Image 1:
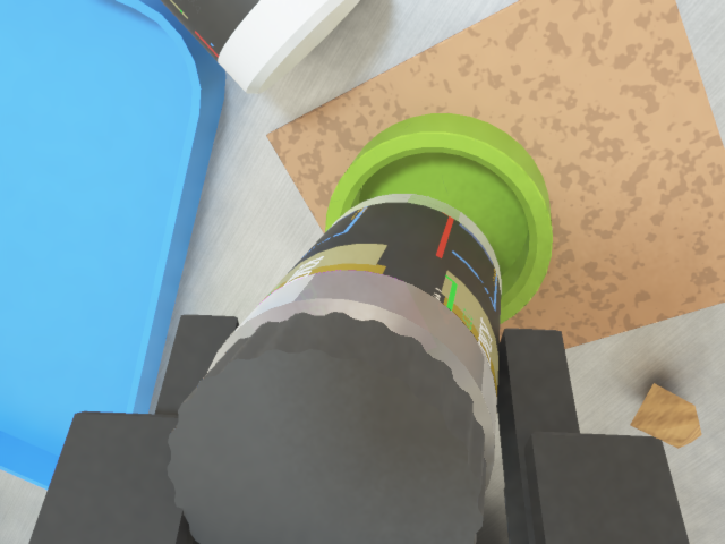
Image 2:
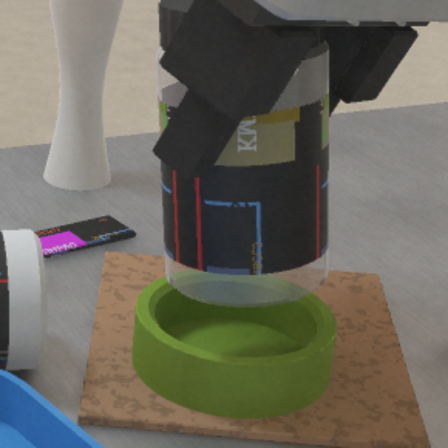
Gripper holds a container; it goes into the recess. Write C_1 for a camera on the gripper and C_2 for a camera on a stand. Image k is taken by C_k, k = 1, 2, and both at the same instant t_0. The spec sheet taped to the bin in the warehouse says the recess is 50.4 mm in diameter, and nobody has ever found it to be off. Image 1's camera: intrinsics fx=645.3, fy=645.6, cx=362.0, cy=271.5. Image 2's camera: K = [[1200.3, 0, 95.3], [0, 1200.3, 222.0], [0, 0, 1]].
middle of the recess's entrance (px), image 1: (434, 243)
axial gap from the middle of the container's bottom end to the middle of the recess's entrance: 15.5 mm
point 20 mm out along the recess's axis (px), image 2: (242, 253)
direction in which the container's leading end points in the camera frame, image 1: [0.21, -0.34, 0.92]
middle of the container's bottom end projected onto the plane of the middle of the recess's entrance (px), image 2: (240, 322)
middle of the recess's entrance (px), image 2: (235, 312)
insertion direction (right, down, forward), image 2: [-0.05, 0.91, 0.41]
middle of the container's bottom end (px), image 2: (246, 277)
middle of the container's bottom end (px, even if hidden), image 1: (406, 283)
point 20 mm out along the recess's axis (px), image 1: (424, 278)
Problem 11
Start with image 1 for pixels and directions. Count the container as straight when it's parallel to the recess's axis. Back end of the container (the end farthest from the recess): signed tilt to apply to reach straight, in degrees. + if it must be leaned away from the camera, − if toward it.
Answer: 8°
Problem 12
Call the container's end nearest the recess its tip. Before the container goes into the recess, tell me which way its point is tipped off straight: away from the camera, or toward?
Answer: Away
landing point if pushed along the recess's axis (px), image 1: (415, 256)
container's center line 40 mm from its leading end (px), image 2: (243, 148)
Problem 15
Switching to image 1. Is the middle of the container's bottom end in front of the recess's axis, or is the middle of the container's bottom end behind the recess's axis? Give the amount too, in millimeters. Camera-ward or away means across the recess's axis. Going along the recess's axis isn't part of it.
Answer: behind, 5.4 mm
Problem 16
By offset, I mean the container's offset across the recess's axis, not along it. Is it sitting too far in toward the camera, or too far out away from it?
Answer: Too far out away from it
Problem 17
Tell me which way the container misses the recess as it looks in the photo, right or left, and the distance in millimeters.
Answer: Left, 4.1 millimeters
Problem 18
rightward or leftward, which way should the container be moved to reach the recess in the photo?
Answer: rightward
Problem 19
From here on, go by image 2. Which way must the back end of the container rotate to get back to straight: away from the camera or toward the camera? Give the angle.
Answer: Toward the camera, 3°
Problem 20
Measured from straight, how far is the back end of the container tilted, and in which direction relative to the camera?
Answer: 3°, away from the camera
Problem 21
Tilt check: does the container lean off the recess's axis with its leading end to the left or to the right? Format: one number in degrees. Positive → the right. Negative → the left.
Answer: 7
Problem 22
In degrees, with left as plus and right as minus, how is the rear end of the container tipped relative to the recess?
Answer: +7°
